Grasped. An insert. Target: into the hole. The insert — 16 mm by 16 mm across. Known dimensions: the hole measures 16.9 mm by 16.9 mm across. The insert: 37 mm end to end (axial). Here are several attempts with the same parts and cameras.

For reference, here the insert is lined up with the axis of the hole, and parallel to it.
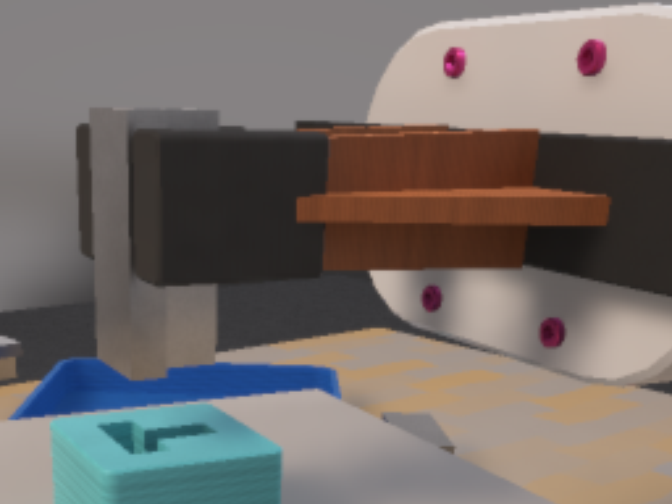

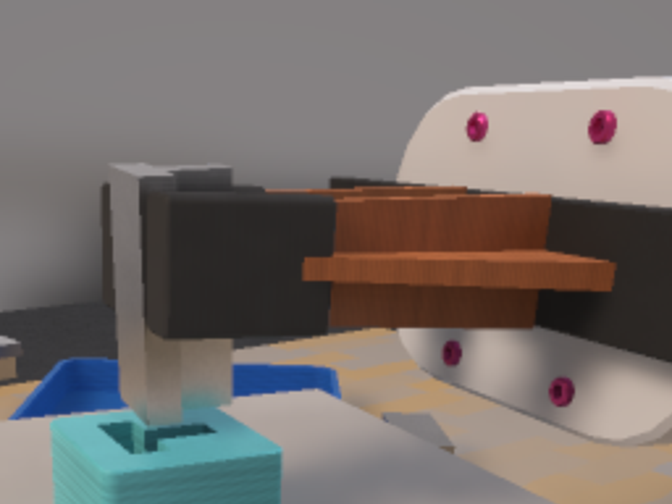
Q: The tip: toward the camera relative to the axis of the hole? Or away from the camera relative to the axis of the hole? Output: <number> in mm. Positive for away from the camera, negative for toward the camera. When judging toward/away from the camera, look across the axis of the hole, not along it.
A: 5
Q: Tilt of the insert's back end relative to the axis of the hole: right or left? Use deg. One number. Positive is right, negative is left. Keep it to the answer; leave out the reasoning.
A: -1.4
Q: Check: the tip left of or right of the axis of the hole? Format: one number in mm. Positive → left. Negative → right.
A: -3
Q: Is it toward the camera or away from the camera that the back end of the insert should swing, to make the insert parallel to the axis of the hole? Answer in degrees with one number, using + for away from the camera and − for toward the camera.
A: 3.0
